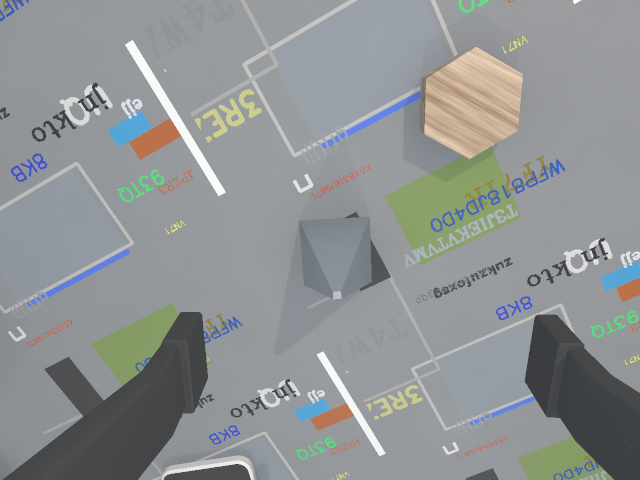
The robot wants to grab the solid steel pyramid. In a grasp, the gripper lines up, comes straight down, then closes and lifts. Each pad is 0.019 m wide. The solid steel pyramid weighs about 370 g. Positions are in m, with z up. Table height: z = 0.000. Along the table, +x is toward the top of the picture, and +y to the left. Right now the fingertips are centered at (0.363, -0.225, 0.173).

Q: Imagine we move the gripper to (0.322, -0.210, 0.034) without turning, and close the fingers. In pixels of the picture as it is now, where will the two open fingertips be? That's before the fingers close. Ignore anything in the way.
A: (243, 279) and (401, 280)

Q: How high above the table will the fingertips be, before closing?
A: 0.034 m

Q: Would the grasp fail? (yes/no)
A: no

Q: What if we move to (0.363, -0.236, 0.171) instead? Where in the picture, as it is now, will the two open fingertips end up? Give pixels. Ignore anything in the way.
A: (244, 342) and (563, 345)

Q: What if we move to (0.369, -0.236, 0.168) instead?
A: (245, 320) and (564, 322)

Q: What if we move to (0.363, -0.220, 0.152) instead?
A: (205, 311) and (487, 313)

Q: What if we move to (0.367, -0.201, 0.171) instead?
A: (122, 328) and (441, 330)

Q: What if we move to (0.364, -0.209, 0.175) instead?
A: (148, 345) and (476, 347)

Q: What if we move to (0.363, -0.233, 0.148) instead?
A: (248, 307) and (526, 309)

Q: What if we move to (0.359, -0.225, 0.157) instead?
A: (218, 329) and (508, 331)
